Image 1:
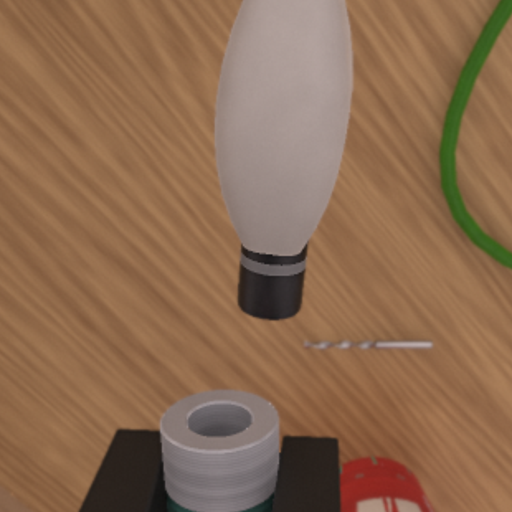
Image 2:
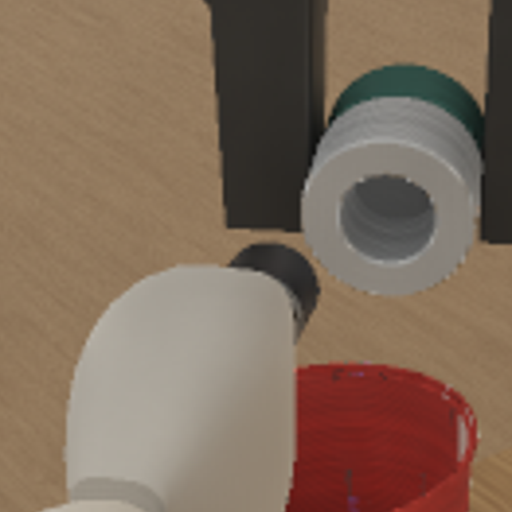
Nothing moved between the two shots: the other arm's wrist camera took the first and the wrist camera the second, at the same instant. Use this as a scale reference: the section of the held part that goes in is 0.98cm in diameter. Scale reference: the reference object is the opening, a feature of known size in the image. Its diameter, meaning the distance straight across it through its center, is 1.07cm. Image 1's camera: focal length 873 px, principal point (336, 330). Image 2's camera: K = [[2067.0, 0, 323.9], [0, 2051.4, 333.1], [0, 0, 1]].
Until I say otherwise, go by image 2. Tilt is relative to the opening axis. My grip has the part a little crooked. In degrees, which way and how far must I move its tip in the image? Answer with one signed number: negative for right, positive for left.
6°
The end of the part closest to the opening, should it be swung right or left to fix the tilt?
It should be swung left.
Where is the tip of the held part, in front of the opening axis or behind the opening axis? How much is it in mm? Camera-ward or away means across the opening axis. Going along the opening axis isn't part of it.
in front, 0.8 mm
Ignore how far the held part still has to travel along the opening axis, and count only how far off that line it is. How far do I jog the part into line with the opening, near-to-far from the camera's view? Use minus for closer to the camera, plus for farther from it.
+0.8 mm
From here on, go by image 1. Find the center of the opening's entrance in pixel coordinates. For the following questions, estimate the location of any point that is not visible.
(219, 418)
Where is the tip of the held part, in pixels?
(269, 305)
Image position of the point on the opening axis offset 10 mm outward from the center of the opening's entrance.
(217, 365)
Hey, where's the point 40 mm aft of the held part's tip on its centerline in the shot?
(293, 32)
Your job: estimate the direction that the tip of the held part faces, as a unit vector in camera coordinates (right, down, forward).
[-0.12, 0.88, 0.46]
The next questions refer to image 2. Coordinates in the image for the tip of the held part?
(274, 283)
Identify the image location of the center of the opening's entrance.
(387, 220)
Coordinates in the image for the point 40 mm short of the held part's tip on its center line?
(152, 488)
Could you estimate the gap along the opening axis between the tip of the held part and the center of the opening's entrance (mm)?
22.4 mm
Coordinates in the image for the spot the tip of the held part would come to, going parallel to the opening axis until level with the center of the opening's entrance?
(305, 189)
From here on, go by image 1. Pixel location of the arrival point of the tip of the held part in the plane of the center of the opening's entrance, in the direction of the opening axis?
(271, 430)
